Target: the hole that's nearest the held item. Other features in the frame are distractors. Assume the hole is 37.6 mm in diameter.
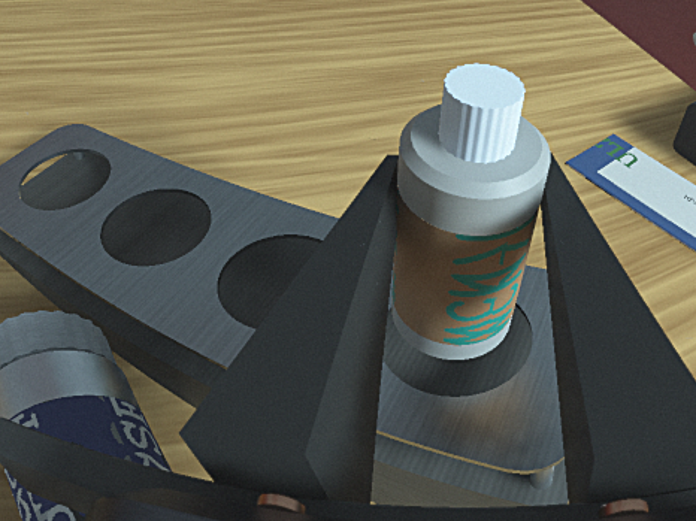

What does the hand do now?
Tilt the held item's back end 7° left and 5° to the far side, pivoting on its leading end. Then slide it straight in.

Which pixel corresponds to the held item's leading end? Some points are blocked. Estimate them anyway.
[451, 315]

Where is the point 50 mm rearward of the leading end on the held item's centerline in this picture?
[472, 165]

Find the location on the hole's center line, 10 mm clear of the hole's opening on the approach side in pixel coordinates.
[453, 309]

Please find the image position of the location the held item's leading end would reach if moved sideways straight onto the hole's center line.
[454, 322]

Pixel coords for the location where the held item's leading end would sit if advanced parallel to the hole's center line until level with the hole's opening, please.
[451, 328]
